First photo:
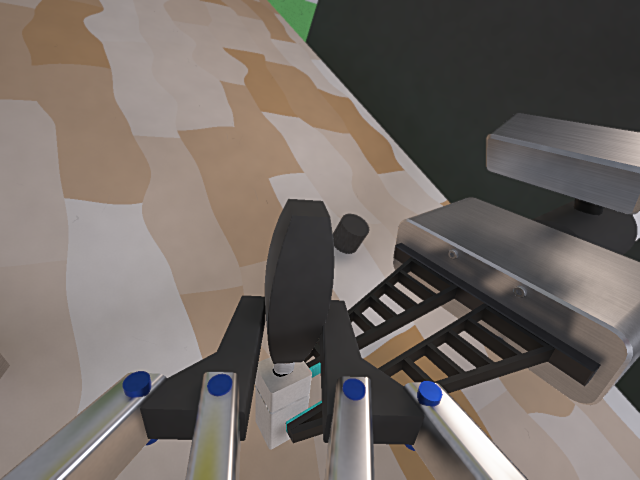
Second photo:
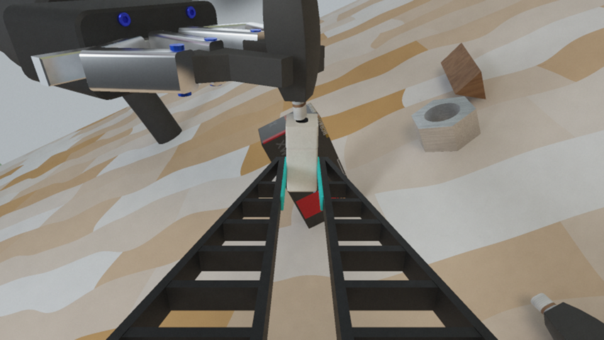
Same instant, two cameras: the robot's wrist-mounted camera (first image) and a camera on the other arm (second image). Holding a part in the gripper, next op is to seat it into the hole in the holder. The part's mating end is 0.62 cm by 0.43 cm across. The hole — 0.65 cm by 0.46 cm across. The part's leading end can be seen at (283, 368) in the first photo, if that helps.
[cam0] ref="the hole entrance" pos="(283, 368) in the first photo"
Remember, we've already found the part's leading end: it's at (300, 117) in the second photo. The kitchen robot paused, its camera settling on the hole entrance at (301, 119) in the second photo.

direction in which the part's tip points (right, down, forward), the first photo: [-0.16, 0.85, 0.51]
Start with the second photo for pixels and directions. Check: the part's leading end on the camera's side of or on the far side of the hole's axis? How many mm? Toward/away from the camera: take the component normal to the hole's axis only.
far side, 0.2 mm
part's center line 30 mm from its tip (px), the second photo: (293, 34)
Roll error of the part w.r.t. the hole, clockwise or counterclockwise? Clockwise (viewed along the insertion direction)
clockwise
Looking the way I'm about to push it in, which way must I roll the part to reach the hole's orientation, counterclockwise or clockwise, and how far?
Counterclockwise, 21.8°.
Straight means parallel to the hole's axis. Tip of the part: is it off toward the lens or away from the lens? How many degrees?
Away from the lens, 1.7°
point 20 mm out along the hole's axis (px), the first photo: (286, 318)
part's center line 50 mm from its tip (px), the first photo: (305, 224)
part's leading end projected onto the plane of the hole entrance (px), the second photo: (300, 119)
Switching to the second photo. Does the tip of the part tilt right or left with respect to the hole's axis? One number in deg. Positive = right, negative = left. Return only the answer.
4.5
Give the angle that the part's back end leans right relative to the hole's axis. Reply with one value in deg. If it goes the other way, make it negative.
-4.5
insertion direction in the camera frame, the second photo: [0.00, 0.87, 0.48]
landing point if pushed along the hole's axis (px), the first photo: (283, 370)
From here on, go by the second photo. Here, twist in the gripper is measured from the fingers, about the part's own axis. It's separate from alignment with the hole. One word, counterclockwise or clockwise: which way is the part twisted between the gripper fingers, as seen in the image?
counterclockwise
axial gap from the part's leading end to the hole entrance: 1.0 mm
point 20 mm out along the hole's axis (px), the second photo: (301, 66)
